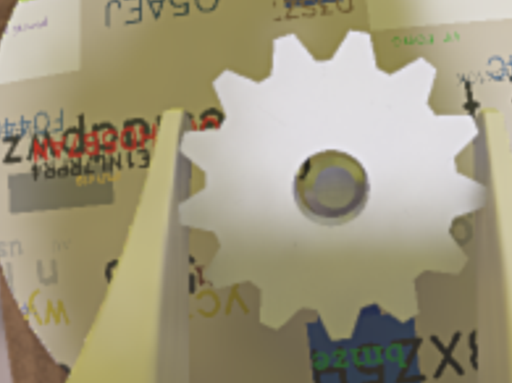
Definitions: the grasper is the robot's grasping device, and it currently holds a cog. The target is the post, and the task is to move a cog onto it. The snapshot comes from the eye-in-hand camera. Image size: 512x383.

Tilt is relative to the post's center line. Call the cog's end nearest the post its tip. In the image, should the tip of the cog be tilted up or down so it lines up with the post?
down
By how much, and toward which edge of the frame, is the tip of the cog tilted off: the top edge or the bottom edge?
9.7° toward the top edge
